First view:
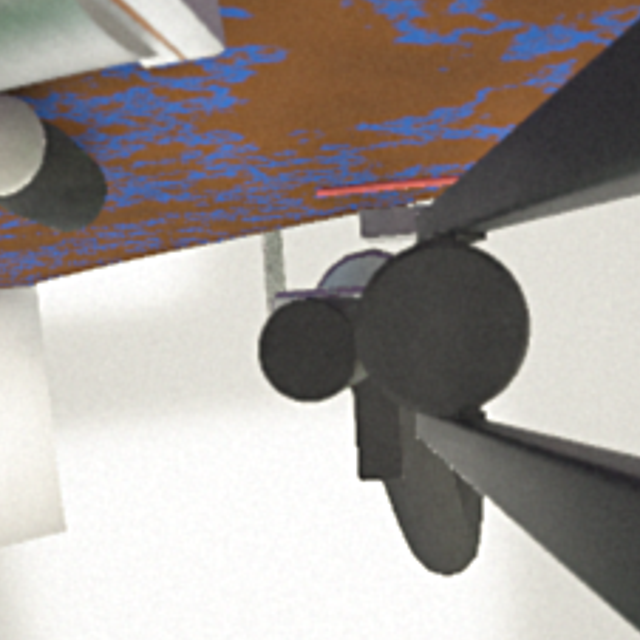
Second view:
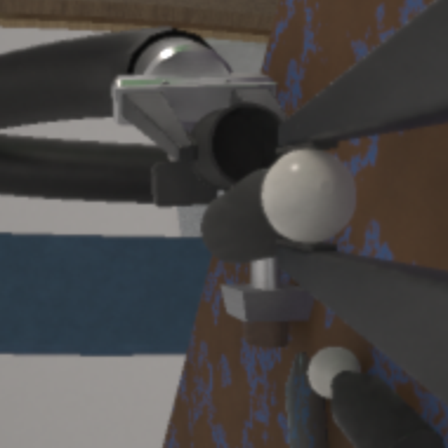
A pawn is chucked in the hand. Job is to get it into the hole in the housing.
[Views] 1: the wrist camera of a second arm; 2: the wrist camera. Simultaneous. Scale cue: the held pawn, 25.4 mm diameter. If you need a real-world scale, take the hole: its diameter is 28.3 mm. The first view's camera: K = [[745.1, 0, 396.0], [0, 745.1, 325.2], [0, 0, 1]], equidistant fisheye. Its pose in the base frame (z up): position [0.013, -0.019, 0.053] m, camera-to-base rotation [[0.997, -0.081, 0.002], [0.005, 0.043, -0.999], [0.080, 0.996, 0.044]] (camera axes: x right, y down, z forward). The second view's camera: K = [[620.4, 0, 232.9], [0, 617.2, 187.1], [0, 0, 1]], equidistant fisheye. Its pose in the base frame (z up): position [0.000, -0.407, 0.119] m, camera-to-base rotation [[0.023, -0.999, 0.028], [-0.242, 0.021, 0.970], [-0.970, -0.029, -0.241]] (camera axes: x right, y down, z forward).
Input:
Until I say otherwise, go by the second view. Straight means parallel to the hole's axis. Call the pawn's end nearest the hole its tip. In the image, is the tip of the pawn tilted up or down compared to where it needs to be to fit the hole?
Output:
down

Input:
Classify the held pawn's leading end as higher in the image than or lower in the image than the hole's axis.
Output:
lower

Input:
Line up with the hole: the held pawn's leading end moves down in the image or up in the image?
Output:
up

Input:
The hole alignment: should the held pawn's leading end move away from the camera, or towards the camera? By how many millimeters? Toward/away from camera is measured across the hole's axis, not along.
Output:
8.0 mm away

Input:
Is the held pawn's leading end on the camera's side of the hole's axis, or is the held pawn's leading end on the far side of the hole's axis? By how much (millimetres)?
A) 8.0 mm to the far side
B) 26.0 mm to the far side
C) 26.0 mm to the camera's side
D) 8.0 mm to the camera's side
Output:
D

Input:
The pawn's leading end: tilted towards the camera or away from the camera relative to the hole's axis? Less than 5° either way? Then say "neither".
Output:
neither

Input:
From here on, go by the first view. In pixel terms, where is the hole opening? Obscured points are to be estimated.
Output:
[433, 318]

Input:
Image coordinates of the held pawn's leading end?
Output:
[306, 351]

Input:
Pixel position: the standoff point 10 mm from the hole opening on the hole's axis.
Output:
[430, 315]

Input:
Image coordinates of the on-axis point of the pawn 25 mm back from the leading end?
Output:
[331, 343]

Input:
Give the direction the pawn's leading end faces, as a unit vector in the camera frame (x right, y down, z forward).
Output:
[-0.15, 0.05, -0.99]

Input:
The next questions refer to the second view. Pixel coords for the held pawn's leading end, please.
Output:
[235, 228]

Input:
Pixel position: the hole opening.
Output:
[249, 144]

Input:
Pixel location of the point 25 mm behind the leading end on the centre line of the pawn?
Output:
[255, 219]

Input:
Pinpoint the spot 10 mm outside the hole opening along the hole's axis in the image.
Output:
[258, 142]

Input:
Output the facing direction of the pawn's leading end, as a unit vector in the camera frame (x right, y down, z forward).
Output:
[-0.24, 0.17, 0.95]

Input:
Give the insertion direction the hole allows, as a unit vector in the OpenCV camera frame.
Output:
[-0.28, 0.01, 0.96]

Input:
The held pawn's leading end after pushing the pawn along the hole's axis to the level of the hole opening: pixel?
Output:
[232, 227]

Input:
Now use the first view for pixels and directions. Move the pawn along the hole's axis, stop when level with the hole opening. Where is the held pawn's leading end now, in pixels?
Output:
[304, 353]

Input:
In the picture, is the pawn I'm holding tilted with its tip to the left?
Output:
Yes

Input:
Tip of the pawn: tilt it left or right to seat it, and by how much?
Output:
Right by 9°
